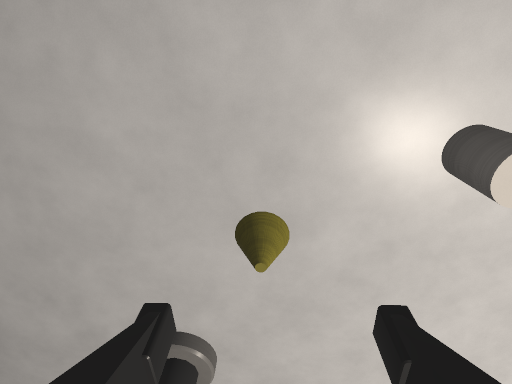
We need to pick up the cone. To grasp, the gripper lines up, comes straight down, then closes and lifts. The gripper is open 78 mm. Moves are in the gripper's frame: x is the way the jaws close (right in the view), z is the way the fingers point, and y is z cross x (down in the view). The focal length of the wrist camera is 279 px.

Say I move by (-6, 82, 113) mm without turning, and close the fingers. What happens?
The fingers miss it, and close on air.

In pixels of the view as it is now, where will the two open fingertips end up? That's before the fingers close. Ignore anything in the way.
(221, 277) and (310, 278)

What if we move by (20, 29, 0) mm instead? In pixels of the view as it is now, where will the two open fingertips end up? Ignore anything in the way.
(228, 365) and (412, 369)

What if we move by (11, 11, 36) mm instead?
(219, 277) and (369, 277)

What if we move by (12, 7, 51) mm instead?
(224, 252) and (363, 252)

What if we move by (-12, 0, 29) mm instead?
(168, 268) and (329, 269)

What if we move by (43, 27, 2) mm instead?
(282, 358) and (467, 362)

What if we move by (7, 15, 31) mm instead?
(210, 289) and (363, 290)

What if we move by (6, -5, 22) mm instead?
(201, 271) and (374, 271)

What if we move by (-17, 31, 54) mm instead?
(181, 280) and (308, 280)
